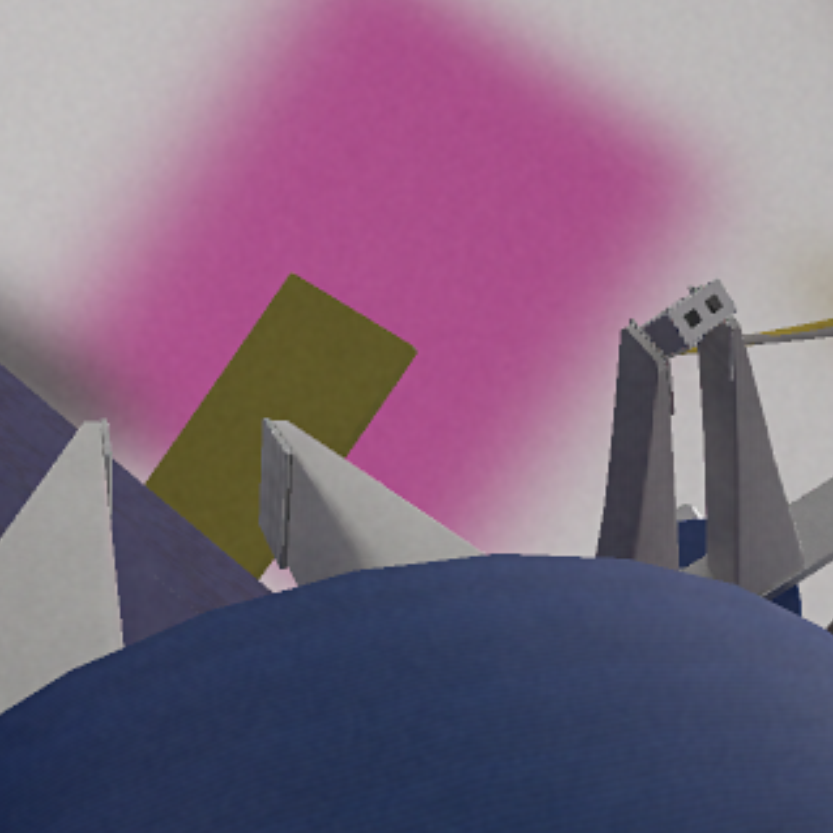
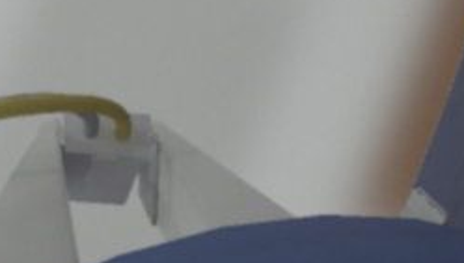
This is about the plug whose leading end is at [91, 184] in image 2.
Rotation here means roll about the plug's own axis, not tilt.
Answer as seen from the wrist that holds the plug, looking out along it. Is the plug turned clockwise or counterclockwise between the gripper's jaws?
Clockwise
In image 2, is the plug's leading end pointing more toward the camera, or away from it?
Away
